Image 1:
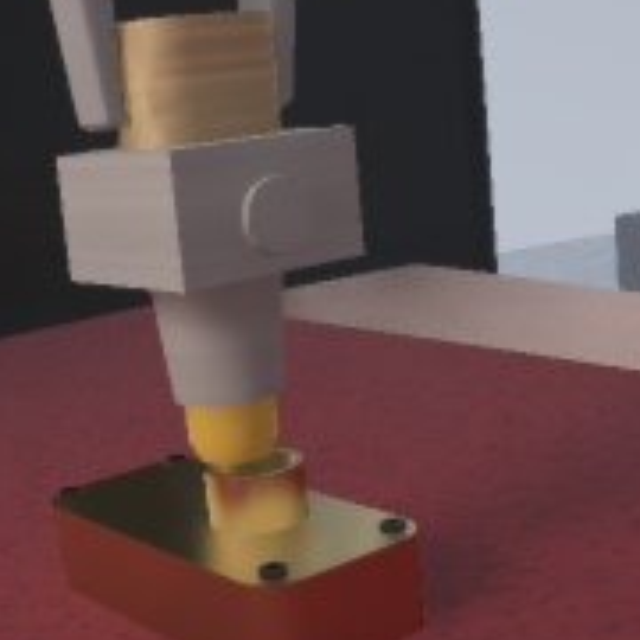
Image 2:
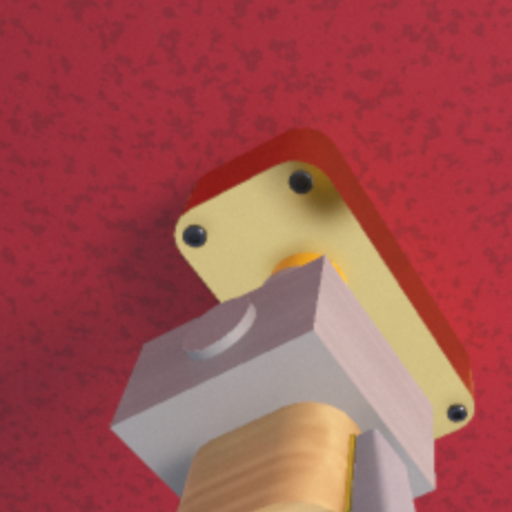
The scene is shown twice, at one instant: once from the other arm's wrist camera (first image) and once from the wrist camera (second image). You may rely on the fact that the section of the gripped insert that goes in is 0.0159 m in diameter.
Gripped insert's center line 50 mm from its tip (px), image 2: (282, 438)
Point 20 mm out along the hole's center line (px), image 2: (288, 386)
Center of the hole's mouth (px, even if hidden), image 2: (297, 331)
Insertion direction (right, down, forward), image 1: [0.08, 0.95, 0.29]

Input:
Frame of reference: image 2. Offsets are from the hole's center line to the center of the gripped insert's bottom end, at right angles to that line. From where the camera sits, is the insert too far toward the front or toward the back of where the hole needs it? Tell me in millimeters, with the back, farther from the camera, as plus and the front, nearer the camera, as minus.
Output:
-19.1 mm

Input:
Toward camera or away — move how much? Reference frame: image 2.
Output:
19.1 mm away from the camera.
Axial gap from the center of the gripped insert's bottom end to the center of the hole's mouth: 7.4 mm
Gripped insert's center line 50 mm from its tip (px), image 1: (204, 170)
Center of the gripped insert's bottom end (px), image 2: (309, 278)
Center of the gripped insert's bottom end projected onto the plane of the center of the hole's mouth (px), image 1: (241, 493)
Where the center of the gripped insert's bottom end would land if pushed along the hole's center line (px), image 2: (313, 260)
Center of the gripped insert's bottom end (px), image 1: (236, 454)
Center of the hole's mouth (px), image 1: (253, 462)

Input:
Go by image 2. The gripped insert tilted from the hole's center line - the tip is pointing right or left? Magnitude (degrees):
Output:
0.0°
